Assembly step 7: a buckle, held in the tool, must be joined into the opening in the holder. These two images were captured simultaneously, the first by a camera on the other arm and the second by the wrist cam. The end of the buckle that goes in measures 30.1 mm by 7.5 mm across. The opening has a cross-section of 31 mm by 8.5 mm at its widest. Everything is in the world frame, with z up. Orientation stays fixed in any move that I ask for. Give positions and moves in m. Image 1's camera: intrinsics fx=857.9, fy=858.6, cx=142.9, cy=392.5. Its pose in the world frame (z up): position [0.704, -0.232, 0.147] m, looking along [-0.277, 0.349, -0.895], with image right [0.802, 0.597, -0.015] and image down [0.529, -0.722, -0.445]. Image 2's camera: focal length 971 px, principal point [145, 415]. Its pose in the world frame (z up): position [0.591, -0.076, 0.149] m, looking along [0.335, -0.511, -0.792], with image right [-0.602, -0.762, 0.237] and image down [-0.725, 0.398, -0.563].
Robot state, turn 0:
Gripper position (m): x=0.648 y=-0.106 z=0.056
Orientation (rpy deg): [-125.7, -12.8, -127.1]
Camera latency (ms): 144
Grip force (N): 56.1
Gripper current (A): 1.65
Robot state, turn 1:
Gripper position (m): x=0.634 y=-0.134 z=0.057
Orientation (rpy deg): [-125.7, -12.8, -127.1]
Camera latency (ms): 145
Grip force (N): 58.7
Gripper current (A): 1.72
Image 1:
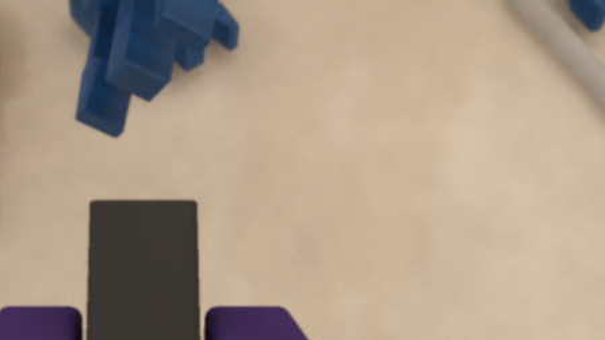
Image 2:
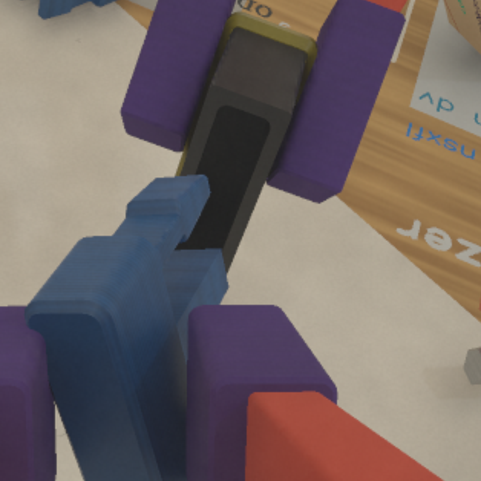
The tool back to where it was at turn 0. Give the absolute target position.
x=0.648 y=-0.106 z=0.056

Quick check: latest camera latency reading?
145 ms
